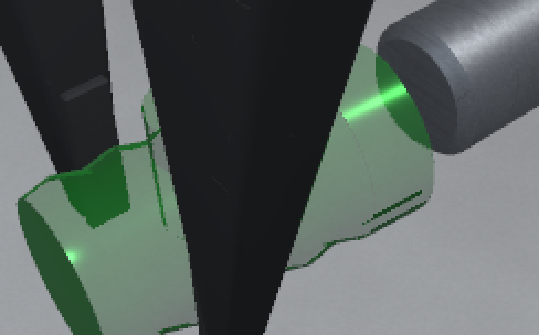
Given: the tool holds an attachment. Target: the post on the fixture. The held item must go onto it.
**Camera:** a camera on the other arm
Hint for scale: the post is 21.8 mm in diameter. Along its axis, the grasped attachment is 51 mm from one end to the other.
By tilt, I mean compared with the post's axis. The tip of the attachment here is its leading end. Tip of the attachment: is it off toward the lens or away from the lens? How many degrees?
Toward the lens, 5.0°
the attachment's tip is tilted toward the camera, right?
yes
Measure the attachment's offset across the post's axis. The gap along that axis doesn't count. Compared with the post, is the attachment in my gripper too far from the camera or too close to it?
It's too far from the camera.
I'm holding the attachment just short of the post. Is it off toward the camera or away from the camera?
It's off away from the camera.
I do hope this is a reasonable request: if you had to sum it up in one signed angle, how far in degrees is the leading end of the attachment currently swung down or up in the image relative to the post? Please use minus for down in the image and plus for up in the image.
-2.8°
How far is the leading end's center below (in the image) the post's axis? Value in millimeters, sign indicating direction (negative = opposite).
+1
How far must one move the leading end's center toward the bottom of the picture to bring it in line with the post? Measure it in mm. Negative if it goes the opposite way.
-1
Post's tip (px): (415, 94)
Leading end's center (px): (378, 126)
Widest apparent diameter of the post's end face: 120 px
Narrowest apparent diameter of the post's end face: 67 px
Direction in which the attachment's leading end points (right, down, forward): [0.82, -0.43, 0.38]
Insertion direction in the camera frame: [0.76, -0.46, 0.46]
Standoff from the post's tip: 7 mm
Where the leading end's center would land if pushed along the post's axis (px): (415, 105)
